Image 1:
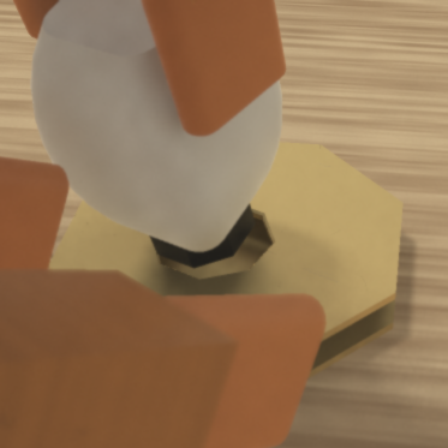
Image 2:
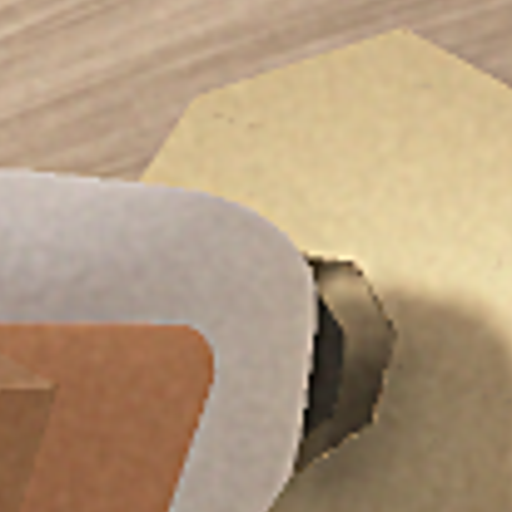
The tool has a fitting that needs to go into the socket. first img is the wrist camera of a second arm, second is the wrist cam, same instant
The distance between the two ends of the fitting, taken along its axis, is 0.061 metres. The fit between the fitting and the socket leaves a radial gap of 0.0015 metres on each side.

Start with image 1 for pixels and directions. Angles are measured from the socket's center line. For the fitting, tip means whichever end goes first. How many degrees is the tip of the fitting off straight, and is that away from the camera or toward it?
11°, away from the camera
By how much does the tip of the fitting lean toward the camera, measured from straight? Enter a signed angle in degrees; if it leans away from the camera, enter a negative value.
-11°
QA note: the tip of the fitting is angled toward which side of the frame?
Right
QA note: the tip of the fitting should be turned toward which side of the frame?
Left
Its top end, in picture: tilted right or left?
left
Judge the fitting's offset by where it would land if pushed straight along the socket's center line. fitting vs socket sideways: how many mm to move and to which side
2.0 mm, right
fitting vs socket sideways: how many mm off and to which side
2.0 mm, left
